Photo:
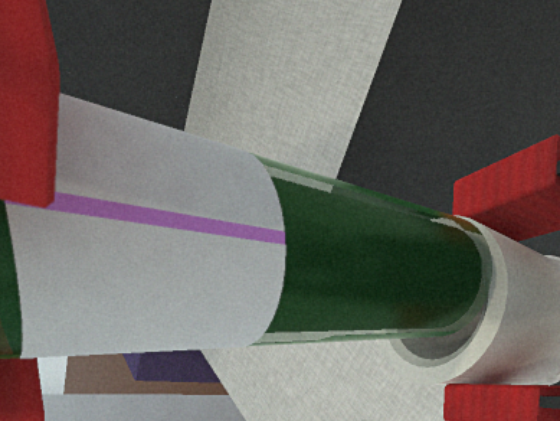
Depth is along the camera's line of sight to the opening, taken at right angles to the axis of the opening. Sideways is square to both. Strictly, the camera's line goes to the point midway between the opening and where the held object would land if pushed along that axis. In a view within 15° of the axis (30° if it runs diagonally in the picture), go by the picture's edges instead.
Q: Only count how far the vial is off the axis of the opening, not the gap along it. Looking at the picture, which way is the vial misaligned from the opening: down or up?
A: Up
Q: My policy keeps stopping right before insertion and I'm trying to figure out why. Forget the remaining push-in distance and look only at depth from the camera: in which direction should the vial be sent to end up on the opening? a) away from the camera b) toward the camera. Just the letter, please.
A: a
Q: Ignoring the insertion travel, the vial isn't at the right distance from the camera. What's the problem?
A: It's too close to the camera.
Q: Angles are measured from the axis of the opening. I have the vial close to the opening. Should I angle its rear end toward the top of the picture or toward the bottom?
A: Top
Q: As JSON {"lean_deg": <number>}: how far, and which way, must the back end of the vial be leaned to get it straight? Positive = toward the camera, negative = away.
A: {"lean_deg": -4}
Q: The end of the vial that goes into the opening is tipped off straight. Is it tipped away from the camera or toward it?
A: away
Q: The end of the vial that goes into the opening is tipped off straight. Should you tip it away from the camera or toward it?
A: toward
